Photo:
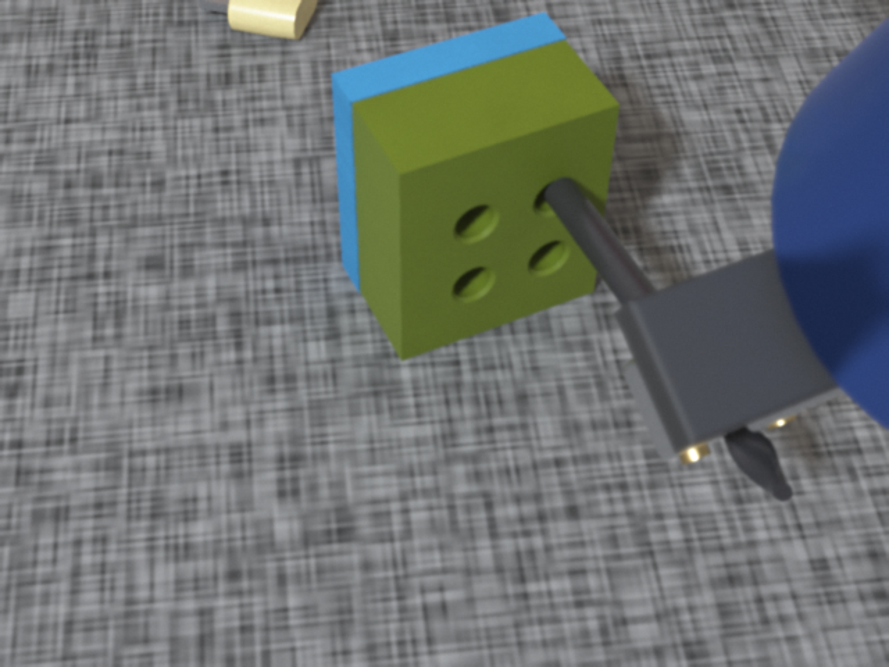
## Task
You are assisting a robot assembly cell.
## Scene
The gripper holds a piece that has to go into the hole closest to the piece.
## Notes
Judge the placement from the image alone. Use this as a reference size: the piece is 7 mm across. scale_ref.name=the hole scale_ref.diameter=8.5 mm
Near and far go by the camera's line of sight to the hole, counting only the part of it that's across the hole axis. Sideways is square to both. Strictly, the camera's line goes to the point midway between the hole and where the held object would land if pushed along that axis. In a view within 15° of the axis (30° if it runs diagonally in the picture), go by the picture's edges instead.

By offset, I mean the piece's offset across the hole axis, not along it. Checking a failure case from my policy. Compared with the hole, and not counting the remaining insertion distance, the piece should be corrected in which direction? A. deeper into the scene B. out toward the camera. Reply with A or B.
A

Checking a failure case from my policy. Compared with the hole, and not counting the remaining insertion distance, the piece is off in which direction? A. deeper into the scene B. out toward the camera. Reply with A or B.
B

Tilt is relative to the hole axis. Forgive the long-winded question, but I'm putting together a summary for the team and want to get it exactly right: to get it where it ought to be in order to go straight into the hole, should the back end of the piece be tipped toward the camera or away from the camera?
Away

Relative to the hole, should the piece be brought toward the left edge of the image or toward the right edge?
It should be brought toward the left edge.

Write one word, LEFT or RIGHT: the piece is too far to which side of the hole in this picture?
RIGHT
